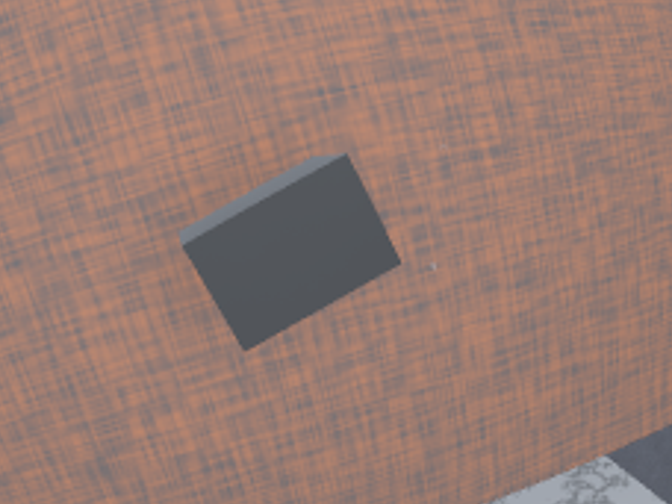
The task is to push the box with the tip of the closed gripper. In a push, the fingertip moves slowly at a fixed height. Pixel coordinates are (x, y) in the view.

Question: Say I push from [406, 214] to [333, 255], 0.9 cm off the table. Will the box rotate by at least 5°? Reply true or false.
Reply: true
